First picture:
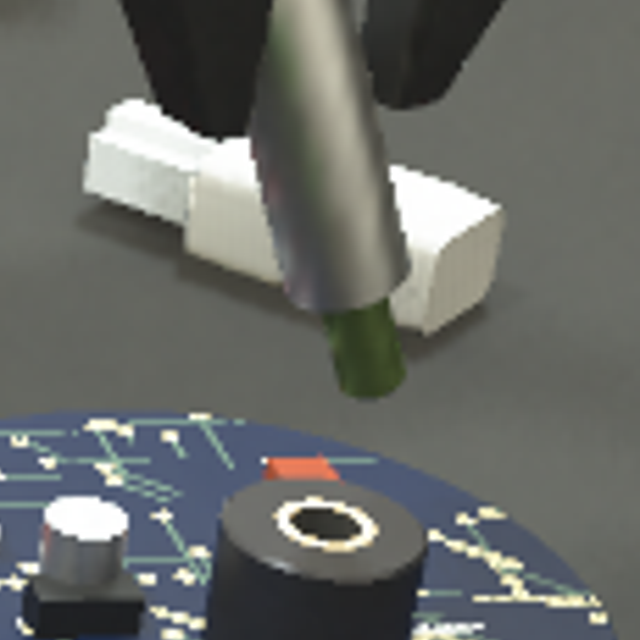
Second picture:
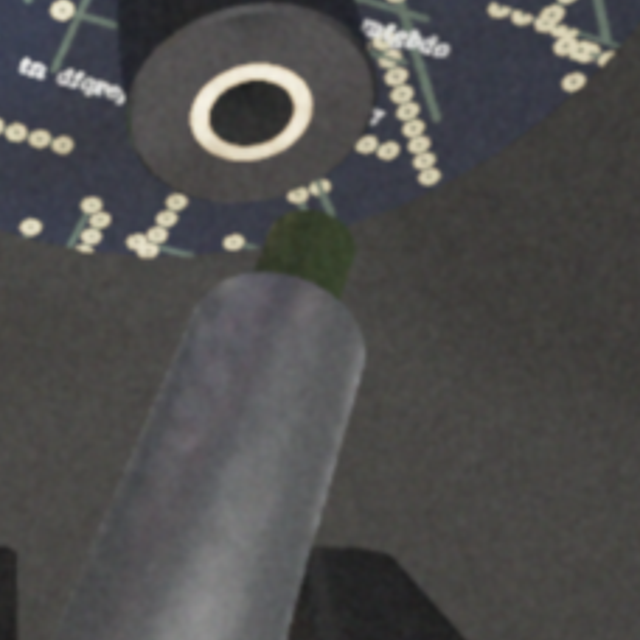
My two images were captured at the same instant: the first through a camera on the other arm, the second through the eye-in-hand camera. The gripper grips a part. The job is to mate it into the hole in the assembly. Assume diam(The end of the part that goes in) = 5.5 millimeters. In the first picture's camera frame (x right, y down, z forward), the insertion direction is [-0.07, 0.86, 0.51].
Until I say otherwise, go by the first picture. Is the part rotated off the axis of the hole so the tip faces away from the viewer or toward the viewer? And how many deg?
10° away

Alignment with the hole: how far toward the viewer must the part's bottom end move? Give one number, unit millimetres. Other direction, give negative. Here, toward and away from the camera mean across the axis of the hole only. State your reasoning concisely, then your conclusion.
The first picture: tip at (374, 386), hole at (325, 524)
The second picture: tip at (313, 238), hole at (251, 113)
Let g be the gap along the axis, d the offset away from the first picture's camera, and s the offset to the right in the first picture
s ≈ 1.7 mm
In the first picture it looks 11.9 mm out along the axis: 0.88 g + 0.47 d = 11.9
In the second picture it looks 2.3 mm across the axis (right is positive): 0.87 d + 0.5 s = 2.3
Solving: g = 12.6 mm, d = 1.7 mm
Answer: 1.7

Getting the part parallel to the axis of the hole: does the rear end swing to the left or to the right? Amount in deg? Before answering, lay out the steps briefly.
Tip at (374, 386)
30 mm back along its center line: (299, 72)
If it were straight, that would be at (440, 44)
The difference has a component of 132.4 px to the left
At about 13.2 px/mm, that's 132.4 / 13.2 = 10.0 mm
Its rear end leans asin(10.0 / 30) = 19° that way, so its tip points to the right
Answer: 19° right
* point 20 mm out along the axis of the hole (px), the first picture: (366, 310)
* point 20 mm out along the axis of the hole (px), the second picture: (291, 324)
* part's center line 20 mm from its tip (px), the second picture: (238, 446)
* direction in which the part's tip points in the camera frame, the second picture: [0.36, -0.64, 0.68]
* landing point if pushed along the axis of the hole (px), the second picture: (286, 113)
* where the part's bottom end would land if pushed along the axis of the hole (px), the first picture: (348, 519)
